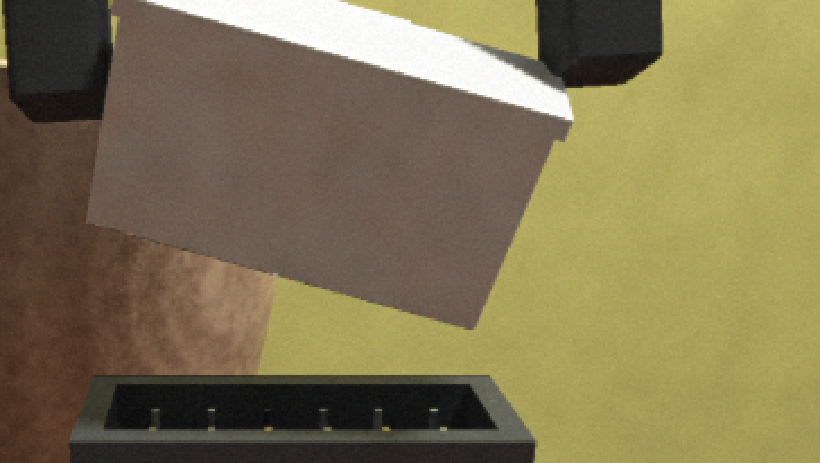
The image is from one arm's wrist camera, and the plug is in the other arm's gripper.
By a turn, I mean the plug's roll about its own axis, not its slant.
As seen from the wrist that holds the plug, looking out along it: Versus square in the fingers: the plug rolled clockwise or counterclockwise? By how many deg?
Clockwise, 10 degrees
